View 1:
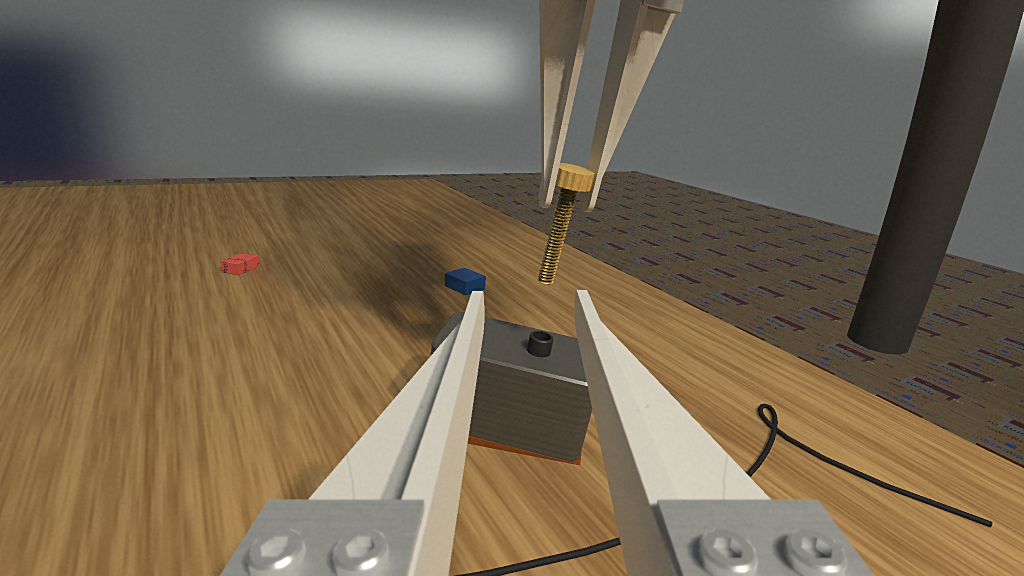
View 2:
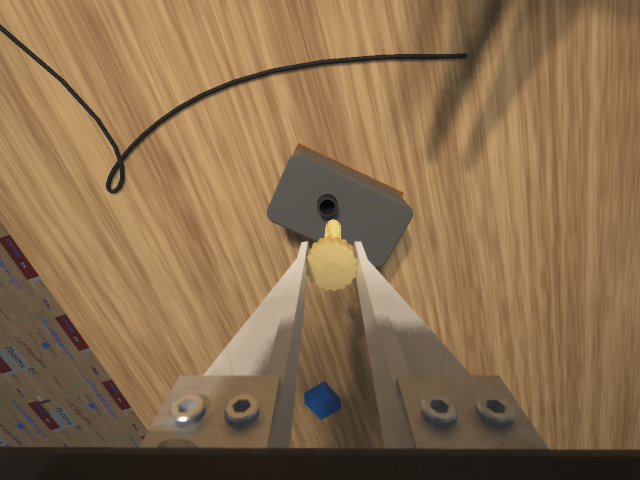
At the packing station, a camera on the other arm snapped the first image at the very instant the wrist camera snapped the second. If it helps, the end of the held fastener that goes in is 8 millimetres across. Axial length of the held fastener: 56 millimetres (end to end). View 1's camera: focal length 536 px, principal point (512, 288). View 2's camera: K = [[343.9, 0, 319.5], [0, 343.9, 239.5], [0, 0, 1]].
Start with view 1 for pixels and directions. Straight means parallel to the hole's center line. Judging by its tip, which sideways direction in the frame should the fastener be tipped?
Right
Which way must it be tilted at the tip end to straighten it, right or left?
right
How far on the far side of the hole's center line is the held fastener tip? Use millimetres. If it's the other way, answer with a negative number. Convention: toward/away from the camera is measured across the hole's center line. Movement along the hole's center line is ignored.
1.6
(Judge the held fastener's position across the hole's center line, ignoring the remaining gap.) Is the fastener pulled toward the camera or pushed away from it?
pushed
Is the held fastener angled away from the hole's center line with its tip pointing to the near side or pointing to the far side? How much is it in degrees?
Far side, 2°
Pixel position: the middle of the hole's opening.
(541, 336)
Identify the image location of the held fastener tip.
(545, 281)
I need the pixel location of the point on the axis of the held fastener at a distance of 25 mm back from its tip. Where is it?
(557, 233)
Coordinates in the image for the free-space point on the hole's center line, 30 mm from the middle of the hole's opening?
(553, 281)
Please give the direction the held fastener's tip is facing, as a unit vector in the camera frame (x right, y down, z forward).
[-0.21, 0.89, 0.41]
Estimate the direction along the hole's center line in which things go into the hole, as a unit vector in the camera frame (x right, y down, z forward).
[-0.16, 0.91, 0.38]
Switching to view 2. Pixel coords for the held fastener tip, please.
(333, 226)
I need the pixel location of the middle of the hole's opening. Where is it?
(327, 207)
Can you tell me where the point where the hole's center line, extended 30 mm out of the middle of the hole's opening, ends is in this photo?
(327, 222)
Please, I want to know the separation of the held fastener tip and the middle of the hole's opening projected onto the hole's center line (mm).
28.6 mm
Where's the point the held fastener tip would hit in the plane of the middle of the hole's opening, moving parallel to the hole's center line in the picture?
(332, 212)
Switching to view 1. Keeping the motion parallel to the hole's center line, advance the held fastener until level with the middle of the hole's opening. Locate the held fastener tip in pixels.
(534, 333)
